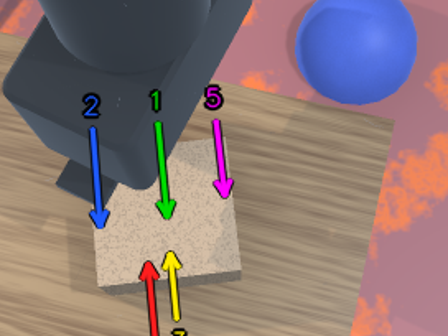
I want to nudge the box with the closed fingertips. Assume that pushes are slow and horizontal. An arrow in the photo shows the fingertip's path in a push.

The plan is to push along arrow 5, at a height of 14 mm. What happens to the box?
It slides, and turns clockwise by about 35° (seen from above).
